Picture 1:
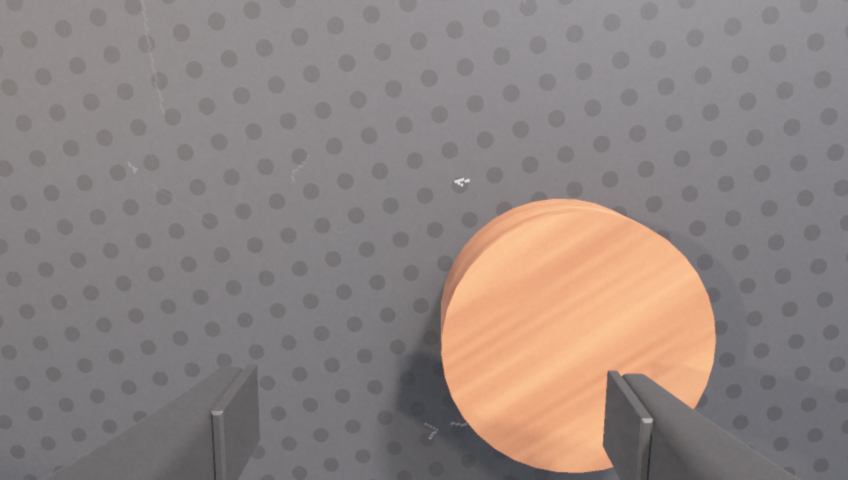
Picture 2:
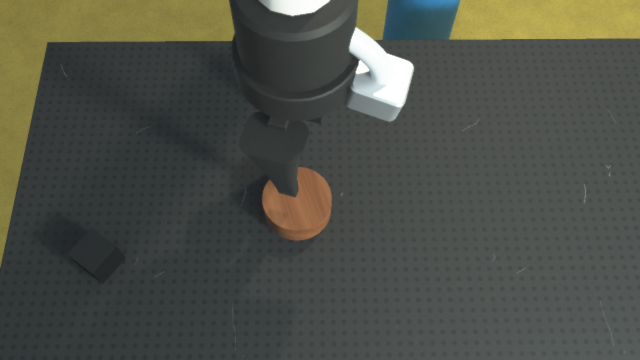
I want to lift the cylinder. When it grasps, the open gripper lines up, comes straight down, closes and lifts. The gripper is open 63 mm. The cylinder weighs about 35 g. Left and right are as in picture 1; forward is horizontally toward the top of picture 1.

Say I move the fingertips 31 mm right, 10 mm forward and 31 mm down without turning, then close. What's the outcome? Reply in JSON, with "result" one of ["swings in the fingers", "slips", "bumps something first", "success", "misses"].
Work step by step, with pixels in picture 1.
Open fingertips: [428, 304] and [707, 308]
Their height above the table: 10 mm
Way in: clear.
The fingers overlap it by 13 mm from their tips.
Width at the pads: 55 mm
Once gripped, the pads press on it head-on.
Weight: about 35 g
Center of mass: [566, 329], 5 mm horizontally from the middle of where it's gripped
The pads can hold that.
Answer: {"result": "success"}

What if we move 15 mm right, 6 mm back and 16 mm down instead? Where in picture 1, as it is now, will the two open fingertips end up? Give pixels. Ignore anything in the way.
[352, 393] and [654, 399]

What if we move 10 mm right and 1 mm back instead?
[313, 409] and [659, 415]

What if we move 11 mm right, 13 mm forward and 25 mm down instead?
[335, 298] and [625, 302]

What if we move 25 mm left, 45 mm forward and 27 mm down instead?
[165, 146] and [463, 150]
